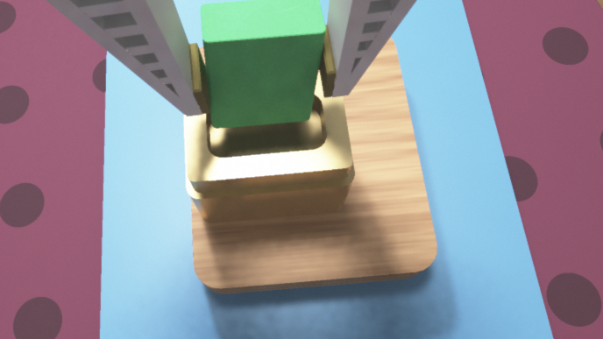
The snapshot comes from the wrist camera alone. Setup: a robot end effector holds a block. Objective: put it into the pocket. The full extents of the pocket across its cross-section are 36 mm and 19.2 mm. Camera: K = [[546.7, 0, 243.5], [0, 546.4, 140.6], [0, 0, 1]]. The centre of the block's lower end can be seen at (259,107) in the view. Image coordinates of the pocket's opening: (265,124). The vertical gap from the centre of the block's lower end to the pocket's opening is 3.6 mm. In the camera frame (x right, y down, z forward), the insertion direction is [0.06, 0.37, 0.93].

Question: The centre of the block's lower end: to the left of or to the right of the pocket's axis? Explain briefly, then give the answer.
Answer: Bottom at (259,107), pocket at (265,124)
Gap along the axis ≈ 3.6 mm
Pushed straight in, it lands at (259,112)
Its miss has a component of 4.5 px to the left
Scale that way ≈ 3.29 px/mm
Offset = 4.5 / 3.29 = 1.4 mm
=> left
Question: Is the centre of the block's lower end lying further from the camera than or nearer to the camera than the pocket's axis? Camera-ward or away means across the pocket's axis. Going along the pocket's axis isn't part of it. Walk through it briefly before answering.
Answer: Bottom at (259,107), pocket at (265,124)
Gap along the axis ≈ 3.6 mm
Pushed straight in, it lands at (259,112)
Its miss has a component of 12.3 px further from the camera
Scale that way ≈ 2.99 px/mm
Offset = 12.3 / 2.99 = 4.1 mm
=> further
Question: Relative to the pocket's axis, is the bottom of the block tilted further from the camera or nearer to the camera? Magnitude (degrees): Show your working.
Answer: If it were straight, the block would be seen about 25° from end-on
It's seen about 34° from end-on
Its back end leans 34 - 25 = 9° further from the camera, so its bottom points nearer to the camera
=> 9° nearer
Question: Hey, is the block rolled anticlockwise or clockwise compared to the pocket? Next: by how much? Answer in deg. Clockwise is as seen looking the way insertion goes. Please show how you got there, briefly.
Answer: Across its bottom, its midline runs from (210,111) to (307,103)
Matched to the pocket, that would run from (210,110) to (308,104)
So it's rolled about 2° anticlockwise
=> 2° anticlockwise
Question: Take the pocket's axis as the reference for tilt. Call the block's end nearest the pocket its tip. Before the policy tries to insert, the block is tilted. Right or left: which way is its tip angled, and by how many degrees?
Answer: Left, 4 degrees
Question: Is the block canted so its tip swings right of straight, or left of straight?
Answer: Left
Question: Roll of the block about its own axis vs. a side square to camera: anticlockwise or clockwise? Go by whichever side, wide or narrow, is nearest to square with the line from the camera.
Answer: anticlockwise
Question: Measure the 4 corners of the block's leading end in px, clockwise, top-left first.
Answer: (209,94), (304,86), (311,120), (212,129)
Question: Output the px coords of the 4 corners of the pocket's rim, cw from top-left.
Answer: (205,101), (320,90), (328,148), (208,159)
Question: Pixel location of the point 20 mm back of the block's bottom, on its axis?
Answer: (260,66)
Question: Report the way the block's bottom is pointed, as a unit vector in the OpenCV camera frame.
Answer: [0.01, 0.50, 0.86]
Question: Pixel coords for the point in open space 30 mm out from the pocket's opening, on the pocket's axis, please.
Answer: (262,77)
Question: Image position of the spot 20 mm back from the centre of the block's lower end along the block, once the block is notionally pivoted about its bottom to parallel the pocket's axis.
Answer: (256,75)
